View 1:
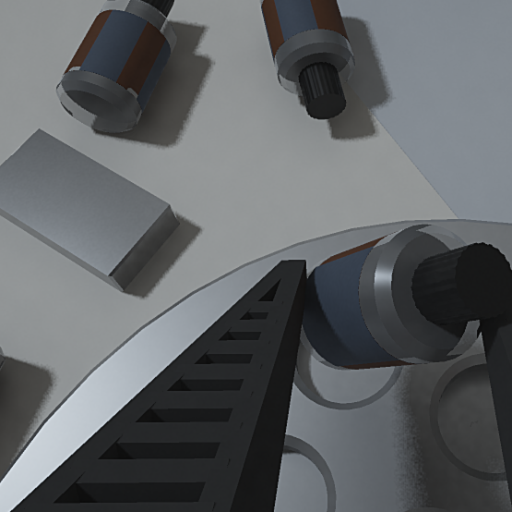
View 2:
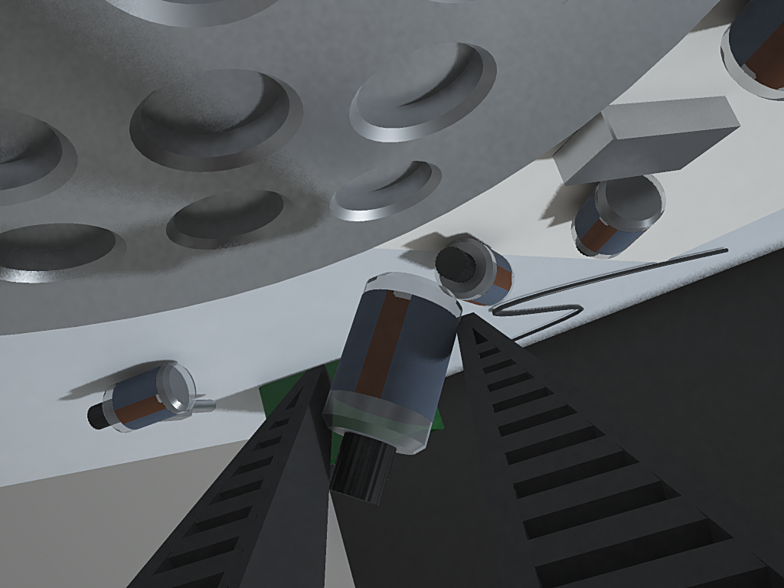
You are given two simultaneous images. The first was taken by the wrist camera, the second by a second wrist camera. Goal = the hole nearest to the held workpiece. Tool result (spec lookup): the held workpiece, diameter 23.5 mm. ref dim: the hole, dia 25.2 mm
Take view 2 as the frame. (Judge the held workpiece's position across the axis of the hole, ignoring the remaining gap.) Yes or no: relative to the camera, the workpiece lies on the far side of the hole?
No
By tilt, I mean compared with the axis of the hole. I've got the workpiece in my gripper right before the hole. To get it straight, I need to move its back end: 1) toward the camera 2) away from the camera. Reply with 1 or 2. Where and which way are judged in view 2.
2
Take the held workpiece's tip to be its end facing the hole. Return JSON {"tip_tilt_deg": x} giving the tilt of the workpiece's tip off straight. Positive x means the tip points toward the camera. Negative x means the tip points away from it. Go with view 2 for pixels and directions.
{"tip_tilt_deg": -10}
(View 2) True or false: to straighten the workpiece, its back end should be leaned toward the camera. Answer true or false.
false
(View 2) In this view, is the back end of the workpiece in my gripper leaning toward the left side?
Yes
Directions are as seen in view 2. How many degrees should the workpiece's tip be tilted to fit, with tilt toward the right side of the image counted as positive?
-33°
